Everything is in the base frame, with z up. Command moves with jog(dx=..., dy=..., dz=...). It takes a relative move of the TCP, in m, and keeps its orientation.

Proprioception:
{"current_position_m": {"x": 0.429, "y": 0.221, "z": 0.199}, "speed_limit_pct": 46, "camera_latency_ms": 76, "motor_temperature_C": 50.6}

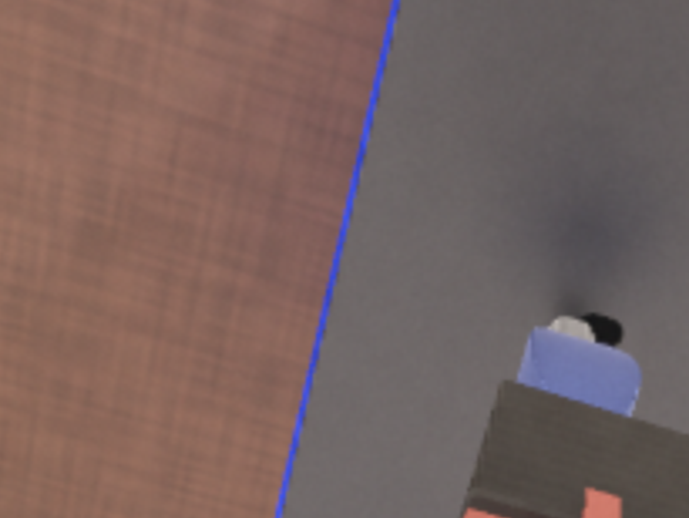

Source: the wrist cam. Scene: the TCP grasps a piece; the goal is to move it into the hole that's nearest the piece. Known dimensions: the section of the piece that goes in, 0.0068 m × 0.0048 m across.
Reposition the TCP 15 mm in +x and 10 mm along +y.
jog(dx=0.015, dy=0.010, dz=0.000)

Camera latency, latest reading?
76 ms
